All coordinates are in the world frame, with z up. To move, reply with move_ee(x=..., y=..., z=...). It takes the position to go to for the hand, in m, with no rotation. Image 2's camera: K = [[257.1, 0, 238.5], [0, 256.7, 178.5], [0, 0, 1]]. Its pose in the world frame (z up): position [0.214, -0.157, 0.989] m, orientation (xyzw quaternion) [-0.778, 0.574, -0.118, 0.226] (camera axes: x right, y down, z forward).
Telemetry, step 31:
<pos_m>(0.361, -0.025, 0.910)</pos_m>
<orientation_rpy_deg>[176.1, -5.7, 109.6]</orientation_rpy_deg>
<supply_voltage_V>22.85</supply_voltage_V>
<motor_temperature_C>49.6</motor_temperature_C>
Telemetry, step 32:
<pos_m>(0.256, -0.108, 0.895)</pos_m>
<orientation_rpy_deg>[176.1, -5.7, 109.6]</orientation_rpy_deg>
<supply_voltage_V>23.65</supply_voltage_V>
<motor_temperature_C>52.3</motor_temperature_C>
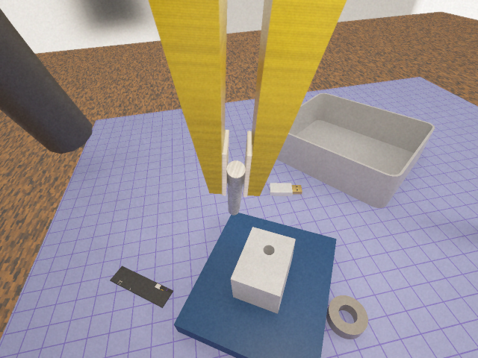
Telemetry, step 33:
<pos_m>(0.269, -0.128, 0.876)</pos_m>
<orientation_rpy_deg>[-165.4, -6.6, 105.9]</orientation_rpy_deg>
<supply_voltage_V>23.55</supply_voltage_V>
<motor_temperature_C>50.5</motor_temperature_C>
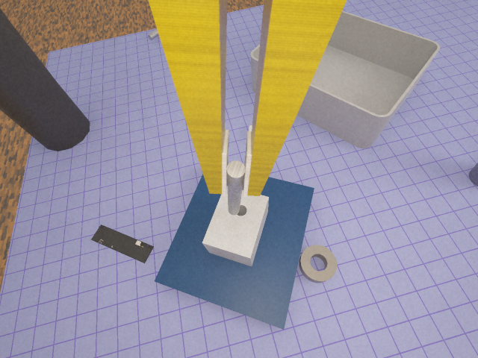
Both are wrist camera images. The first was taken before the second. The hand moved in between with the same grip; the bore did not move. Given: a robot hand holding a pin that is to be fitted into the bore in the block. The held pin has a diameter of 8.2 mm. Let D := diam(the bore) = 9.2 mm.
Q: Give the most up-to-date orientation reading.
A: [-165.4, -6.6, 105.9]

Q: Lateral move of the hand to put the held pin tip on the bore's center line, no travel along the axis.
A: move_ee(x=0.275, y=-0.130, z=0.876)

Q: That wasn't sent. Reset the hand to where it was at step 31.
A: move_ee(x=0.361, y=-0.025, z=0.910)
